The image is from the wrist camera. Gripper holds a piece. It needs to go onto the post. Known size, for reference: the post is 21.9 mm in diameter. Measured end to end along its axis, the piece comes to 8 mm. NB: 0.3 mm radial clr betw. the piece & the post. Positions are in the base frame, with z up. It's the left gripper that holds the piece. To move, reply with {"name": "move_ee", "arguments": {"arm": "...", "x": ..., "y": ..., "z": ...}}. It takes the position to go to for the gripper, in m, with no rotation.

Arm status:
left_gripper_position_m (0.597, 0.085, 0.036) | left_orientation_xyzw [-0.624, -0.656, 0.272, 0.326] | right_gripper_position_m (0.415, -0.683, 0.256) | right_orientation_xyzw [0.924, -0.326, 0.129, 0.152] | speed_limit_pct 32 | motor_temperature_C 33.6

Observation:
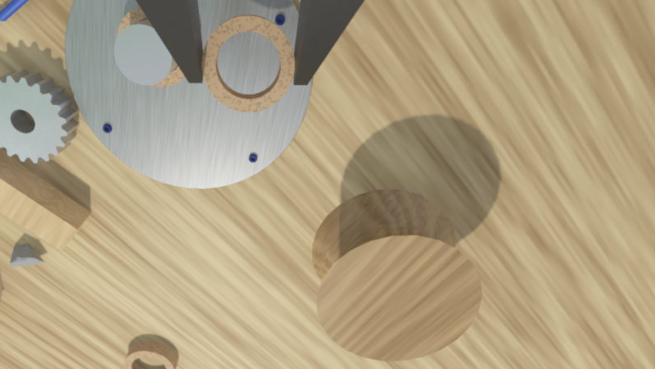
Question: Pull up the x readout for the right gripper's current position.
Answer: 0.415

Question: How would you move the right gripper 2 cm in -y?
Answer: {"name": "move_ee", "arguments": {"arm": "right", "x": 0.415, "y": -0.703, "z": 0.256}}
